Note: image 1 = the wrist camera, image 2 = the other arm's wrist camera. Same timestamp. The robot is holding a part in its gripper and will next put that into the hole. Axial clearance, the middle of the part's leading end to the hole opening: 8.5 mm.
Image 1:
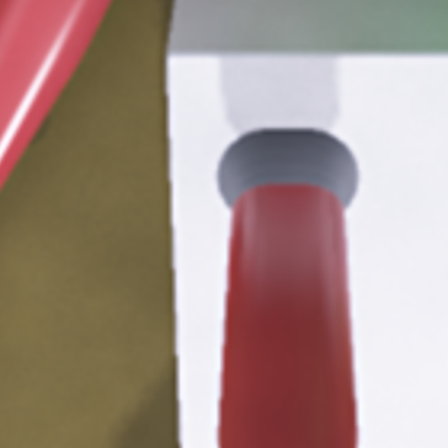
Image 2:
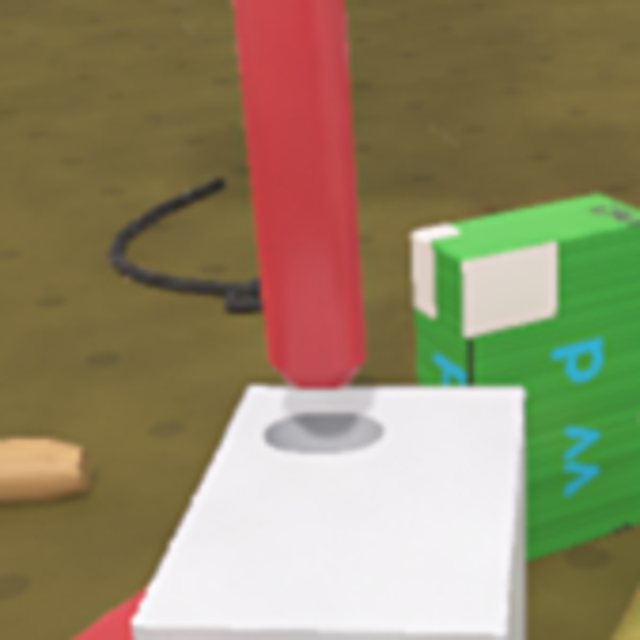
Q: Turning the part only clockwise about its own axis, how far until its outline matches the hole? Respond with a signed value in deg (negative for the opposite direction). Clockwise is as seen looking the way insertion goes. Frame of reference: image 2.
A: 0
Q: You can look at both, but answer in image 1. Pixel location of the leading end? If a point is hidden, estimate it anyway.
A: [288, 207]
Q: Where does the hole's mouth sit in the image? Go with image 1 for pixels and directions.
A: [288, 178]
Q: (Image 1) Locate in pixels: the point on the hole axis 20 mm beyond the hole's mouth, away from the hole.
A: [288, 249]
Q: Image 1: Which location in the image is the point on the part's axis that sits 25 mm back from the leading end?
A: [288, 303]
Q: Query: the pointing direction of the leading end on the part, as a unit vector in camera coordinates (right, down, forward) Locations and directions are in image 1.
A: [0.00, -0.53, 0.85]
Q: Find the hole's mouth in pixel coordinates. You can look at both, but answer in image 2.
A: [323, 432]
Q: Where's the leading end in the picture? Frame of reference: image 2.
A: [319, 382]
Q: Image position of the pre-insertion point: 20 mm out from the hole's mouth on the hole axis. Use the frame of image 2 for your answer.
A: [313, 311]
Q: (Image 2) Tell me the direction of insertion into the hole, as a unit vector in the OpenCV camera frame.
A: [0.03, 0.87, 0.50]
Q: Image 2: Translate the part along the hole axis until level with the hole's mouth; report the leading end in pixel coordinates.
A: [323, 432]
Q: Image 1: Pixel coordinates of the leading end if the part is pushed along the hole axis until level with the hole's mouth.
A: [288, 178]
